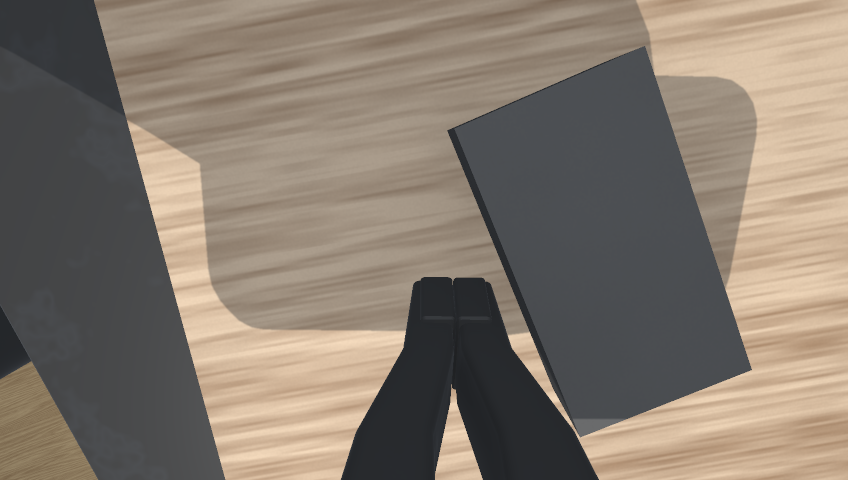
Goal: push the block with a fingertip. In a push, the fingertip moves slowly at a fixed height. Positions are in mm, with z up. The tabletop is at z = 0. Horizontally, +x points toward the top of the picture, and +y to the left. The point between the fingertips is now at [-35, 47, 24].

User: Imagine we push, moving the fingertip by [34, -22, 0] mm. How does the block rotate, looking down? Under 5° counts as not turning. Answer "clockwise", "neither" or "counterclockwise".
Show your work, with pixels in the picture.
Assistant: The push goes from [450, 313] to [540, 180].
In the picture, it goes mostly up.
The center of mass is at [591, 244]. Projected to the push's height, it's at [604, 251].
The push's line passes left of the center of mass.
Pushing up, left of the center of mass, turns it clockwise.
Answer: clockwise
